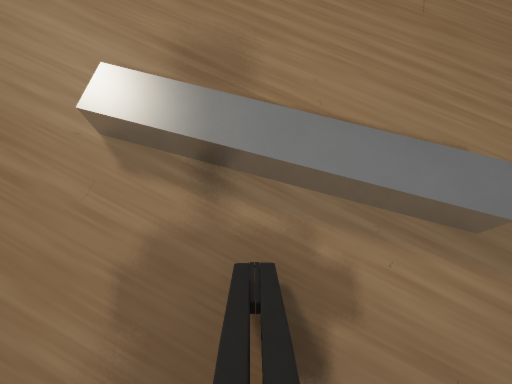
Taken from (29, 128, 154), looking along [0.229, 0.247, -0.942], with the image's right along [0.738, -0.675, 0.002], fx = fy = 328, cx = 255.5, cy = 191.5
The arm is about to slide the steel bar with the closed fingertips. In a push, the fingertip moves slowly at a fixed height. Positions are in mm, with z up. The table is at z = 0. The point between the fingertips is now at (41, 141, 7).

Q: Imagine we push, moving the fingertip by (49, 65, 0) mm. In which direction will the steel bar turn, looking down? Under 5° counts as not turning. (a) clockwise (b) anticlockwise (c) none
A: a

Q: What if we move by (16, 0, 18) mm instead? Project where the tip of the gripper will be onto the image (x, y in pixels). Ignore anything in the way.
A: (283, 234)
